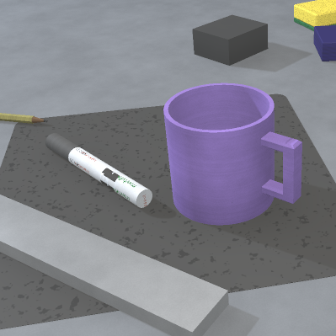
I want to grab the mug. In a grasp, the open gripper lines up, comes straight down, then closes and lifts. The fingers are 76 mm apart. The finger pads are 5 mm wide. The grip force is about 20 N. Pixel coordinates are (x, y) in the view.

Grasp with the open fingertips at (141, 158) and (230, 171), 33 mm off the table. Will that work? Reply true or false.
true
